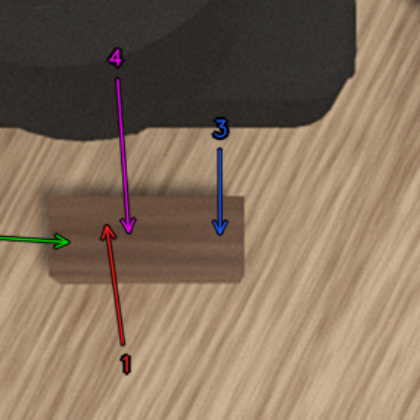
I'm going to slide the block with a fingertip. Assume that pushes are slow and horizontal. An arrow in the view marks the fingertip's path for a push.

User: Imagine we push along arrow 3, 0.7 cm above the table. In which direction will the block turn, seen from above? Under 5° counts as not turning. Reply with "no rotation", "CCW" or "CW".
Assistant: CW
